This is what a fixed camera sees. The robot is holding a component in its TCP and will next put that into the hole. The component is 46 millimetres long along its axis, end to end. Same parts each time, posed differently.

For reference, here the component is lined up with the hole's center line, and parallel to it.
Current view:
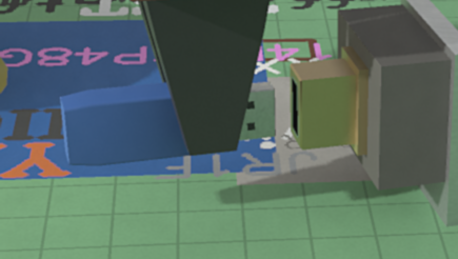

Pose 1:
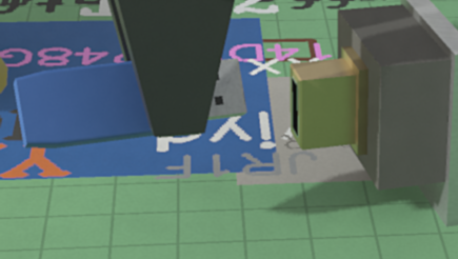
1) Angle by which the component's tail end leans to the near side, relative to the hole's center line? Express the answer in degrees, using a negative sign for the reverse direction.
3
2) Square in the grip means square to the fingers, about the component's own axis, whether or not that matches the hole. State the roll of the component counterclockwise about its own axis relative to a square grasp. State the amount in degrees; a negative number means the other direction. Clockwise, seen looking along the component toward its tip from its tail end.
28
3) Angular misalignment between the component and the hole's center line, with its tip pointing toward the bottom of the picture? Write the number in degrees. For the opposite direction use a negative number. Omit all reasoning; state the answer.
-1
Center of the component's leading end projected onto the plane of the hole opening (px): [306, 80]

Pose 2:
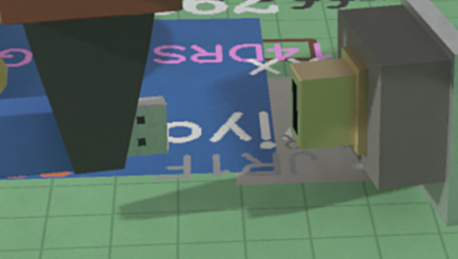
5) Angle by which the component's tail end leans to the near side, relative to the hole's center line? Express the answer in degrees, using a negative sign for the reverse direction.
0
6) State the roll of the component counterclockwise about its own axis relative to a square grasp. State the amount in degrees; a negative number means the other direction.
3
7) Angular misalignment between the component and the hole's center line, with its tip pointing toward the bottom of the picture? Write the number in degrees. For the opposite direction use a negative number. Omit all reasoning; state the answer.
1
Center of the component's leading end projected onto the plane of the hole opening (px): [297, 110]

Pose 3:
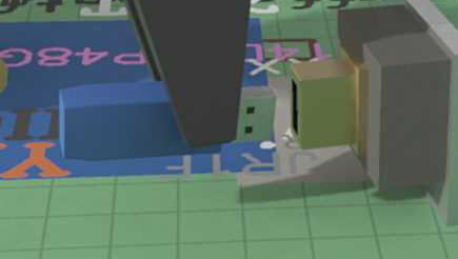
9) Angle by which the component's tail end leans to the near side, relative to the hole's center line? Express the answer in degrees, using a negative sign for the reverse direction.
2
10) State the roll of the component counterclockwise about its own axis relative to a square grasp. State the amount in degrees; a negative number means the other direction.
-28
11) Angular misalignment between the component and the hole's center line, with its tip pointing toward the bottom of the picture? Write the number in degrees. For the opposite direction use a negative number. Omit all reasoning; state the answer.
3
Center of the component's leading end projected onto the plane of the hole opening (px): [297, 110]

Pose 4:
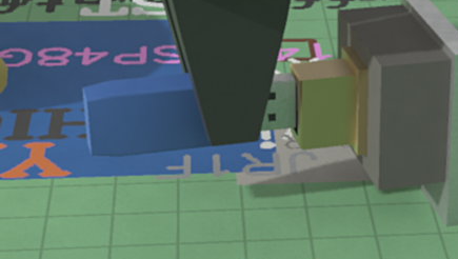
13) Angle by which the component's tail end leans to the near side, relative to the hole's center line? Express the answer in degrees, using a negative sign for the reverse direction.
0
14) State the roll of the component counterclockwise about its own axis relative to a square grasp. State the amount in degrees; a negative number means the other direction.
0
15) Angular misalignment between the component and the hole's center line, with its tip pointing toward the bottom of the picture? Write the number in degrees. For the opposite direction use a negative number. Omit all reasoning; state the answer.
0
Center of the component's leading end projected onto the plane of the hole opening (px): [294, 100]

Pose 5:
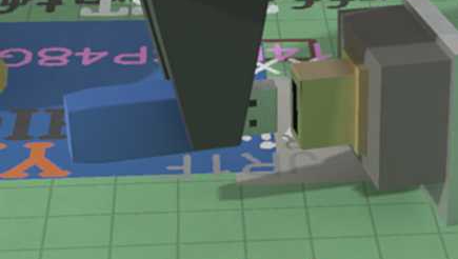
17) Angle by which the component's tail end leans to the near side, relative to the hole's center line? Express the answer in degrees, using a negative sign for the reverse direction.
0
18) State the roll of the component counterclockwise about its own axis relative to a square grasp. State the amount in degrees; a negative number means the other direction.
-12
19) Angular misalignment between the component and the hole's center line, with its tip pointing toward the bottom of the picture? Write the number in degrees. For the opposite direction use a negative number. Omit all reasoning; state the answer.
-1
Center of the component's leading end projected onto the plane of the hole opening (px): [293, 103]

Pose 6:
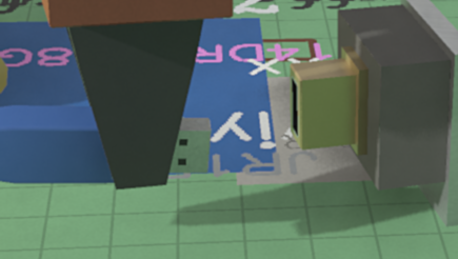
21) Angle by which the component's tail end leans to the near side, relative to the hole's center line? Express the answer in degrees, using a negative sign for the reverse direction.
-3
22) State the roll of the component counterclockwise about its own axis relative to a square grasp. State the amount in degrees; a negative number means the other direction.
-13
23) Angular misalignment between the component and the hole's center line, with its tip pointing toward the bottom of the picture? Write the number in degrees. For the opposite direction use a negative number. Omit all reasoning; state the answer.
7
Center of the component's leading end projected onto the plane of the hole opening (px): [310, 134]

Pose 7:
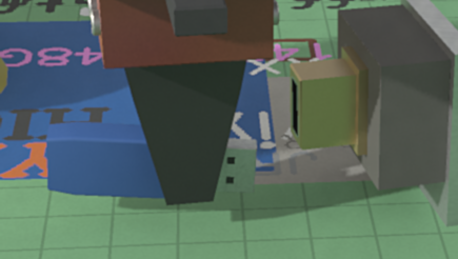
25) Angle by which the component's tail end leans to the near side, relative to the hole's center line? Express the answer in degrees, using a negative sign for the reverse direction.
-9
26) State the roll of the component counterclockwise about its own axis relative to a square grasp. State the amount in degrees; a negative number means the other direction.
0
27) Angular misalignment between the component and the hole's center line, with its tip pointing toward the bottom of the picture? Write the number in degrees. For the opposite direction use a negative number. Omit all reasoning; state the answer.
9
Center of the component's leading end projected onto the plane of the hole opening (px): [295, 161]
